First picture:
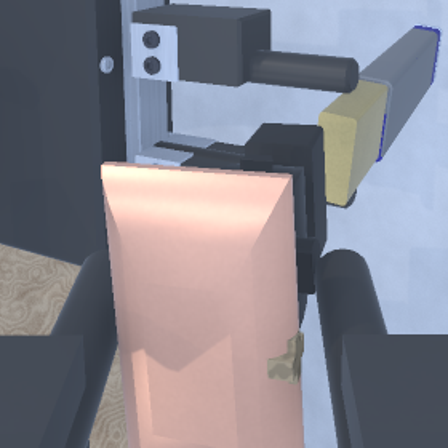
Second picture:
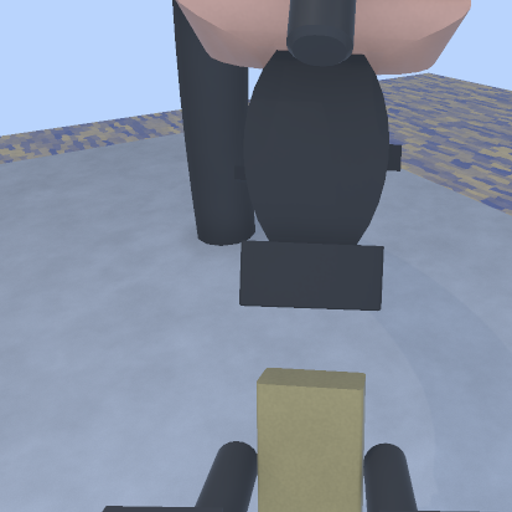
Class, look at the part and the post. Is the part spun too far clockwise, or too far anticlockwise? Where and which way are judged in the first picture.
anticlockwise
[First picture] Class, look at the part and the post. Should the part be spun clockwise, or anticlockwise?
clockwise
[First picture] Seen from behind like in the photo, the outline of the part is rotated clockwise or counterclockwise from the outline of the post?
counterclockwise
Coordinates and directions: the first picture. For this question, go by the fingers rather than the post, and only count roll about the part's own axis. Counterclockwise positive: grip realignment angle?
-3°
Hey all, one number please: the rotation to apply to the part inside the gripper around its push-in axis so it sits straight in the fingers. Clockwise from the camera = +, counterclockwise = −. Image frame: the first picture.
3°
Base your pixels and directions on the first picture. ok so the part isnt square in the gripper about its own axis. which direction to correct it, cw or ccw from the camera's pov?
cw
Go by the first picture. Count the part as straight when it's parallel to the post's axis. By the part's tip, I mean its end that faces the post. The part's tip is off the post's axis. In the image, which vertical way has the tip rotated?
Up
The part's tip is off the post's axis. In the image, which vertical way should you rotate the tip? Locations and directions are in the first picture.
Down
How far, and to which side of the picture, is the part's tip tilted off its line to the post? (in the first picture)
7° to the left
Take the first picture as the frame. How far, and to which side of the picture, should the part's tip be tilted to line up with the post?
7° to the right
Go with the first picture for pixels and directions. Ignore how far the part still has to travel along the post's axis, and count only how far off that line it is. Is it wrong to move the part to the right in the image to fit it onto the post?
No
